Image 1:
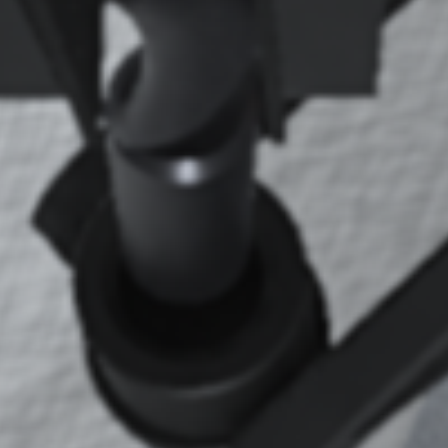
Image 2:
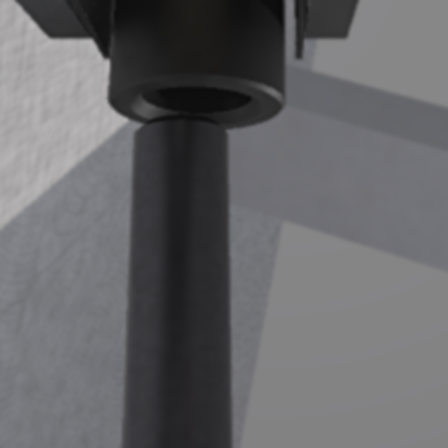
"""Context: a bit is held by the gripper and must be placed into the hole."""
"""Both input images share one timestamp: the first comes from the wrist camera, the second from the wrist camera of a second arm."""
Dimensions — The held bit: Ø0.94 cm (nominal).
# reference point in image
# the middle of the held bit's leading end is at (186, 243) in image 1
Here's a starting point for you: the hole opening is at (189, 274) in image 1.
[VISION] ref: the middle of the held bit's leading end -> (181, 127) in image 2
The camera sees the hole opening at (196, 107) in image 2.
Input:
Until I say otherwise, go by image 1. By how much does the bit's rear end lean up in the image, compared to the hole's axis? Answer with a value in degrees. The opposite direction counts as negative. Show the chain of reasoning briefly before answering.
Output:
Leading end at (186, 243)
50 mm back along its center line: (179, 3)
If it were straight, that would be at (118, 9)
The difference has a component of 6.5 px up in the image
At about 18.09 px/mm, that's 6.5 / 18.09 = 0.4 mm
Its rear end leans asin(0.4 / 50) = 0° that way
=> 0

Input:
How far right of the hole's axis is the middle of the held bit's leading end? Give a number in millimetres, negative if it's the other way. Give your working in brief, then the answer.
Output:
Leading end at (186, 243), hole at (189, 274)
Gap along the axis ≈ 2.4 mm
Pushed straight in, it lands at (189, 251)
Its miss has a component of 1.3 px left
Scale that way ≈ 13.3 px/mm
Offset = 1.3 / 13.3 = 0.1 mm
=> -0.1

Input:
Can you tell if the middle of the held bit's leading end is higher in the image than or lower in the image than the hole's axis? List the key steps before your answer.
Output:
Leading end at (186, 243), hole at (189, 274)
Gap along the axis ≈ 2.4 mm
Pushed straight in, it lands at (189, 251)
Its miss has a component of 23.4 px up in the image
Scale that way ≈ 13.09 px/mm
Offset = 23.4 / 13.09 = 1.8 mm
=> Higher

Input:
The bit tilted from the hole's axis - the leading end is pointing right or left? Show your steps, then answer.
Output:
Leading end at (186, 243)
50 mm back along its center line: (179, 3)
If it were straight, that would be at (118, 9)
The difference has a component of 60.4 px right
At about 19.27 px/mm, that's 60.4 / 19.27 = 3.1 mm
Its rear end leans asin(3.1 / 50) = 4° that way, so its leading end points left
=> Left

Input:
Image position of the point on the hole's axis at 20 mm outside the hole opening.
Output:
(168, 205)

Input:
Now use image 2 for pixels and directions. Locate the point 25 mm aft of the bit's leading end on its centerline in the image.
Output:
(177, 406)

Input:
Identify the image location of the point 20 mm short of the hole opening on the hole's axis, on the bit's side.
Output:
(188, 318)

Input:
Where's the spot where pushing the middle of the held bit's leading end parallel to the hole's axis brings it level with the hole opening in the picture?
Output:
(182, 103)
